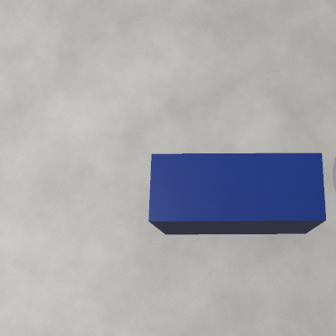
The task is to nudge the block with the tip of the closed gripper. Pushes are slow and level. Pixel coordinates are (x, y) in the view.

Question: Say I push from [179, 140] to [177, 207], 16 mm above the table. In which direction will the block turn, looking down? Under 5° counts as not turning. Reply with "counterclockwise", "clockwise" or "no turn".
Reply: counterclockwise

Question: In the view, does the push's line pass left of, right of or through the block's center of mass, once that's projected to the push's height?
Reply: Left of it

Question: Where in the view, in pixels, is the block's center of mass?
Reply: [236, 197]

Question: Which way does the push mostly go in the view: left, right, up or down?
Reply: down
